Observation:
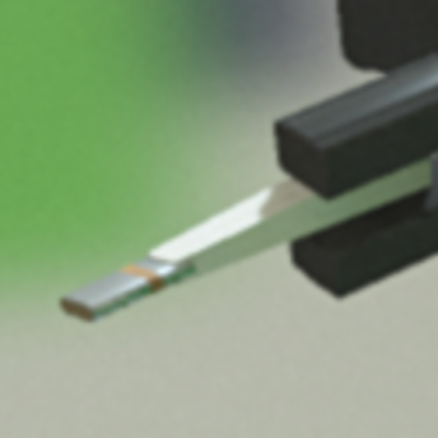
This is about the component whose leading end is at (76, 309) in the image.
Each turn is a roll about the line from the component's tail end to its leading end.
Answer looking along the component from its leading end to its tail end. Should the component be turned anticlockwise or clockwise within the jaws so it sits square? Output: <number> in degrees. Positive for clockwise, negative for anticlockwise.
8
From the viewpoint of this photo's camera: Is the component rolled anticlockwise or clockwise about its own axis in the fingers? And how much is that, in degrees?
Anticlockwise, 8°
